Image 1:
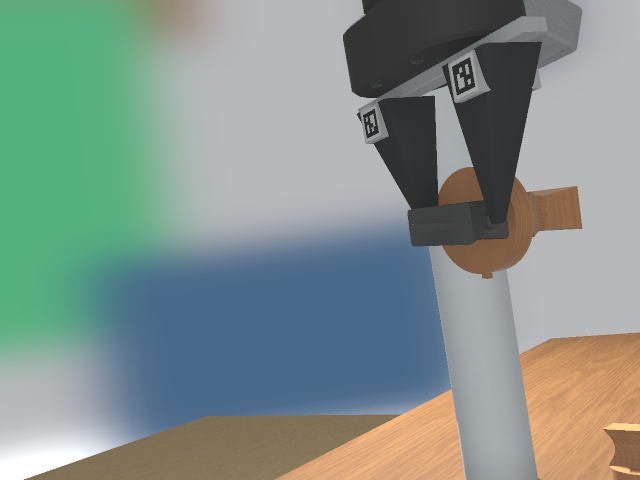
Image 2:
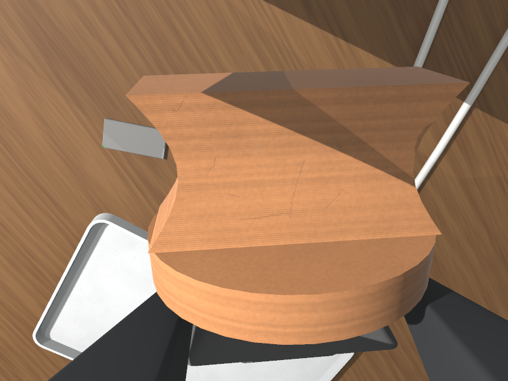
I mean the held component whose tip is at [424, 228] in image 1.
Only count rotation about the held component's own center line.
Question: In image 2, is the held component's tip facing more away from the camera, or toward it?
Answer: Away
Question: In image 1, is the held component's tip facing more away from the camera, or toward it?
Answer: Toward
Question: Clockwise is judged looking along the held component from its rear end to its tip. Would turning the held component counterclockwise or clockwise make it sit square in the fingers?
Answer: Clockwise
